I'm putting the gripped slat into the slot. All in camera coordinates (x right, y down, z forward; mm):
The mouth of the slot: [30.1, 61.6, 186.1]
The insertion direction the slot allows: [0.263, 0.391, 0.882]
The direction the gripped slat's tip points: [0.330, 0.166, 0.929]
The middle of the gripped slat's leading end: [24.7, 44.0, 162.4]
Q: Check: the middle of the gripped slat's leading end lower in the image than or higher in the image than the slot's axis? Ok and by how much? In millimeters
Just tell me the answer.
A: 7 mm higher
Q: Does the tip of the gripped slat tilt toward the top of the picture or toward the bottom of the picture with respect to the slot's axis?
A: Up
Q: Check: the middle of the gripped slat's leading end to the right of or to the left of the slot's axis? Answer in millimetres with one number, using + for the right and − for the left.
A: 2
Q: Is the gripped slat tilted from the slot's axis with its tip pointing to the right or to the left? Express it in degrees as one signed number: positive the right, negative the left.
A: 4
